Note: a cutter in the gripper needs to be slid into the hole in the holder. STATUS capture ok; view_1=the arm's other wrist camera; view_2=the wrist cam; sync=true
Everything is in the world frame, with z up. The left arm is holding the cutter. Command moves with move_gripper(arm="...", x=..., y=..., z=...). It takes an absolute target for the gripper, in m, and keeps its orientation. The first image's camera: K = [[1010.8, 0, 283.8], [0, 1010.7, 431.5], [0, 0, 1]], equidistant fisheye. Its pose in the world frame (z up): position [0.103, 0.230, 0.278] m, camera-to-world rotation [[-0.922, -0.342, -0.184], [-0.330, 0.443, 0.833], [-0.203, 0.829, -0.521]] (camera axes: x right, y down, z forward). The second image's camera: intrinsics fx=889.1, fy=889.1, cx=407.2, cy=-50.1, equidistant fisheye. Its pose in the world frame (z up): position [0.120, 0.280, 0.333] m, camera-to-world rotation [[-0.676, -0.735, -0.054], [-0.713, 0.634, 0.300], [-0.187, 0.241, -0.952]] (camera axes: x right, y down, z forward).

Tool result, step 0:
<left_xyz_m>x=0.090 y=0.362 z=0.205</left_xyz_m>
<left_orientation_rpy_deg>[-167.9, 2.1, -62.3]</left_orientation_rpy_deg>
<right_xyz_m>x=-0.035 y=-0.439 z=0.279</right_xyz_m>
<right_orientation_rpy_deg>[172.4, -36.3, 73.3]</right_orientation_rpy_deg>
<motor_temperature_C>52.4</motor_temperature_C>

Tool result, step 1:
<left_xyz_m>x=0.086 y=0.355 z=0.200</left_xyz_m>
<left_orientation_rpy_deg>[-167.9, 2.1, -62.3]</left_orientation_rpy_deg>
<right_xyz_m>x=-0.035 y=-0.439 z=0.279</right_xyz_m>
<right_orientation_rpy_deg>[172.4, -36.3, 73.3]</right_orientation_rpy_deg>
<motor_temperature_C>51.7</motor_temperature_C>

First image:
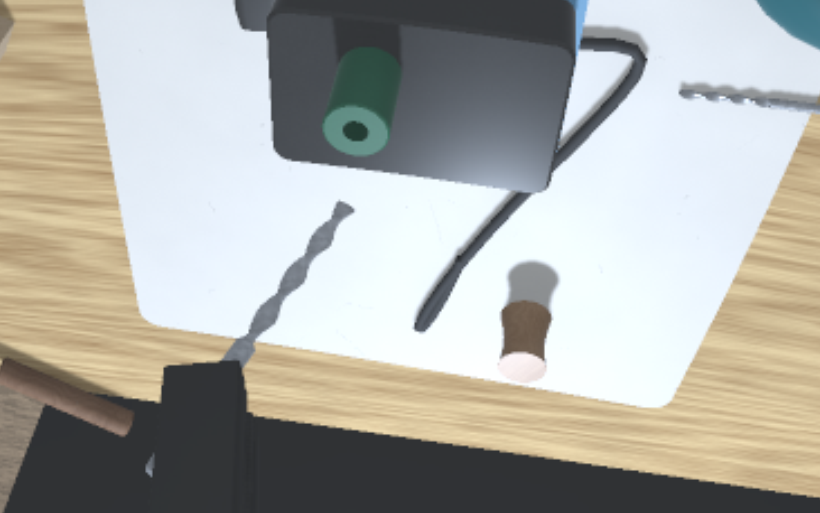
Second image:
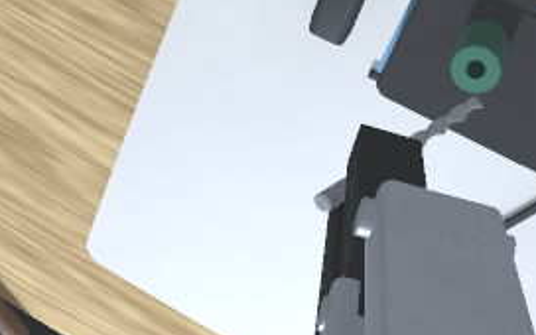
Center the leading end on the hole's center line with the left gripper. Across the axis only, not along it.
move_gripper(arm="left", x=0.087, y=0.358, z=0.200)
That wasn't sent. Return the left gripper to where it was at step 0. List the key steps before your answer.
Now at x=0.086 y=0.355 z=0.200
Move by x=0.004 y=0.007 z=0.005
x: 0.086 + 0.004 = 0.090
y: 0.355 + 0.007 = 0.362
z: 0.200 + 0.005 = 0.205
Answer: move_gripper(arm="left", x=0.090, y=0.362, z=0.205)
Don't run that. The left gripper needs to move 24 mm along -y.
move_gripper(arm="left", x=0.086, y=0.331, z=0.200)
